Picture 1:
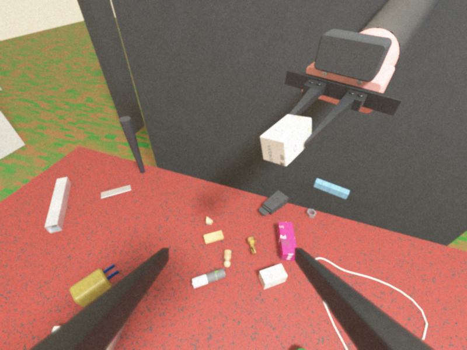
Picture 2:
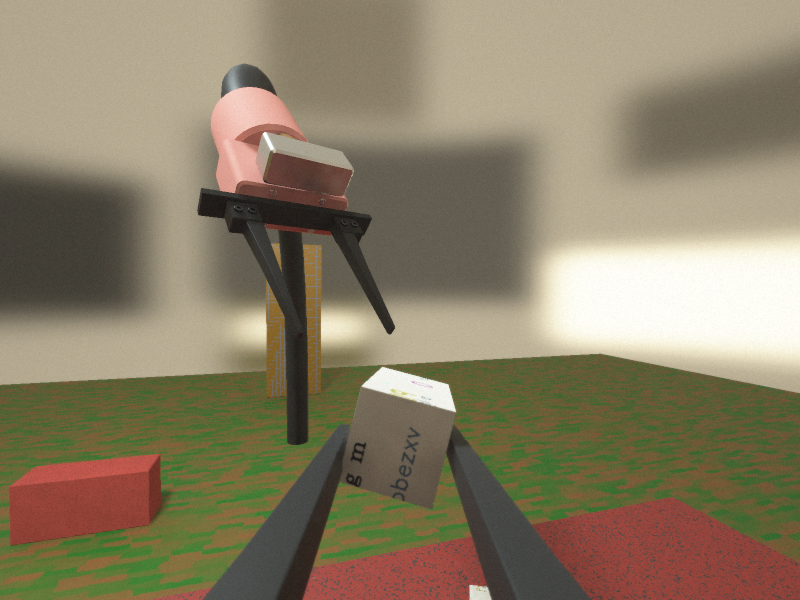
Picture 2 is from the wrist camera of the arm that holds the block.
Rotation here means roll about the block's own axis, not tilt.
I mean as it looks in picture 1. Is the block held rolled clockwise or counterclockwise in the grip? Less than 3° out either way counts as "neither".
Counterclockwise
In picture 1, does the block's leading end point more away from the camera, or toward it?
Toward
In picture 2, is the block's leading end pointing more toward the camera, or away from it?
Away
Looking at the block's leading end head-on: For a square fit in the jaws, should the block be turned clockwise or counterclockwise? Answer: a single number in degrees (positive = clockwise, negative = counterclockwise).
14
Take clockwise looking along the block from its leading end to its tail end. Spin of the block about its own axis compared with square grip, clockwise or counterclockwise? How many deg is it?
Counterclockwise, 14°
